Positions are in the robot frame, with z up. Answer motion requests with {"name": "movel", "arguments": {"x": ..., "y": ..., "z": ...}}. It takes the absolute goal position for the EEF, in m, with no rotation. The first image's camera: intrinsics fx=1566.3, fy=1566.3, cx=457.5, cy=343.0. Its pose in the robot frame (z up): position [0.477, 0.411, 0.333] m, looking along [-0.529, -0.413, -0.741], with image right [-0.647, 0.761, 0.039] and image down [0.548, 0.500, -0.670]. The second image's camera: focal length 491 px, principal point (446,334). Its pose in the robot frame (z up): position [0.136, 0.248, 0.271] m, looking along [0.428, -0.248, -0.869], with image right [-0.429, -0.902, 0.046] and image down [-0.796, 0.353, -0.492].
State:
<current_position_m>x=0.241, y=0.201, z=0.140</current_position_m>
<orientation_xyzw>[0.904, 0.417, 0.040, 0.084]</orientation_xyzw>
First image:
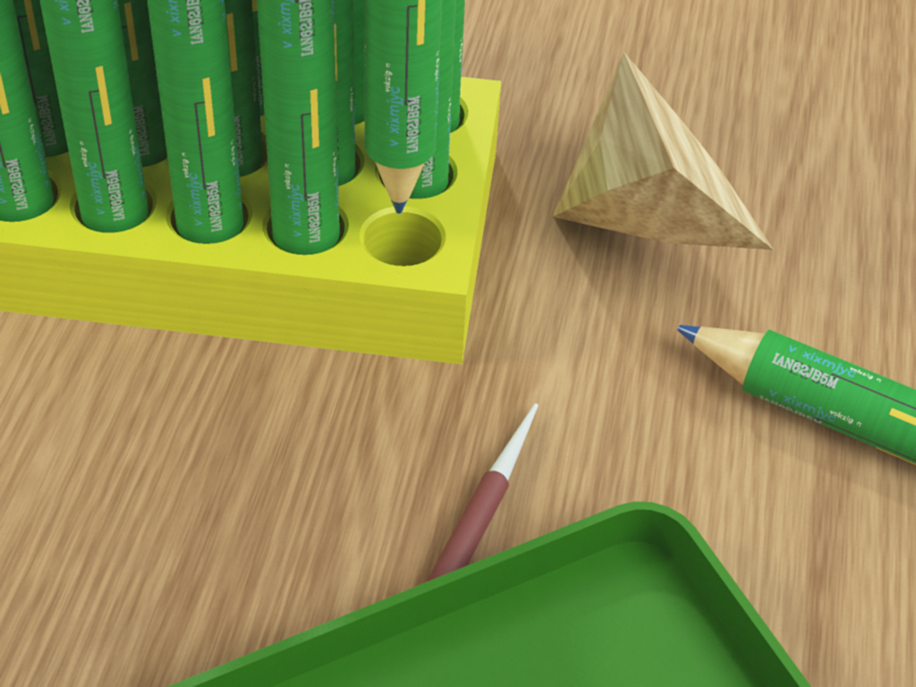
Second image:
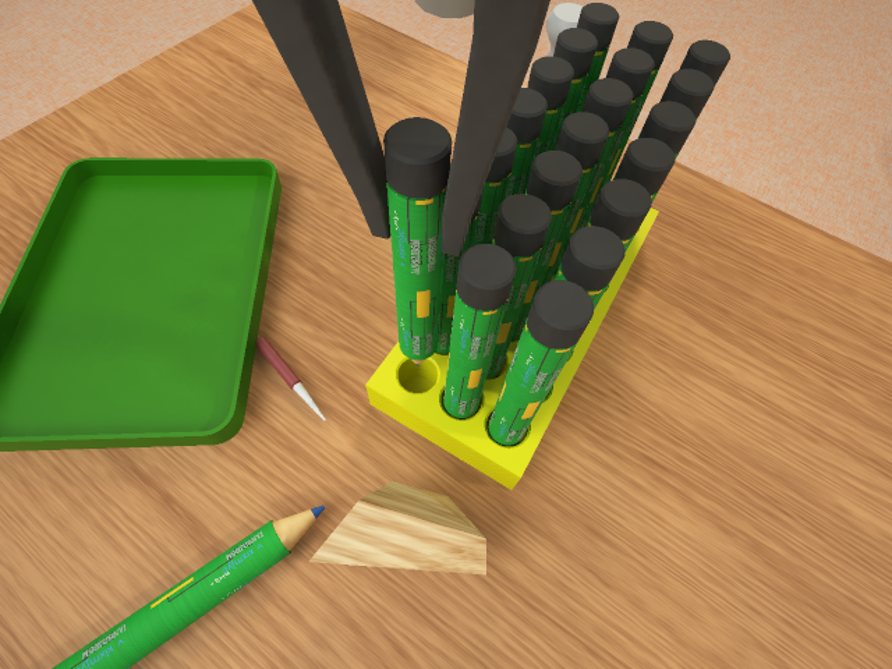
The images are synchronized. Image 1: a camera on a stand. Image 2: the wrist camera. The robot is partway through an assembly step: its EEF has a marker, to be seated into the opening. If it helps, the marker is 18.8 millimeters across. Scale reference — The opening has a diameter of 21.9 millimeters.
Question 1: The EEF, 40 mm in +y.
{"name": "movel", "arguments": {"x": 0.241, "y": 0.241, "z": 0.140}}
